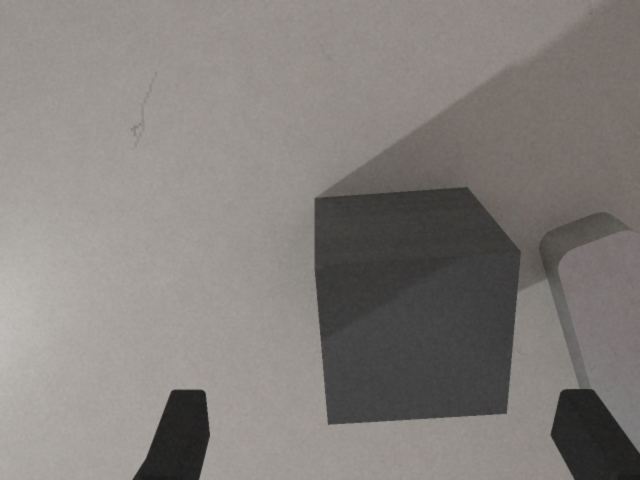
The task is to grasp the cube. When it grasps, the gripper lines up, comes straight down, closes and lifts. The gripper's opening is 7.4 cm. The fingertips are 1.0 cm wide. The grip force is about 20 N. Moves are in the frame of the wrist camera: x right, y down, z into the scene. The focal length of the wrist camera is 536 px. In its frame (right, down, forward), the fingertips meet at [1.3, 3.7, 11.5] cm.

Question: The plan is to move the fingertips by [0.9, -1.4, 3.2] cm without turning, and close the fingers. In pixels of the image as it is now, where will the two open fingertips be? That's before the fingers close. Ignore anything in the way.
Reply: [264, 323] and [534, 323]

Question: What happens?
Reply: It's held firmly, and lifts cleanly.

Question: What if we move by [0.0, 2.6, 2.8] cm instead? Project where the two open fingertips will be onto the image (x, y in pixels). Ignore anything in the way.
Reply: [230, 479] and [508, 478]

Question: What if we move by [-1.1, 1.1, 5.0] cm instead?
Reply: [207, 396] and [448, 396]

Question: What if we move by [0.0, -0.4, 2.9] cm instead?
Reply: [231, 361] and [506, 361]

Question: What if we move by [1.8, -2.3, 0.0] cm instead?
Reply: [291, 304] and [637, 304]

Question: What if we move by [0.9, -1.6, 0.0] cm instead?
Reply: [249, 336] and [595, 336]
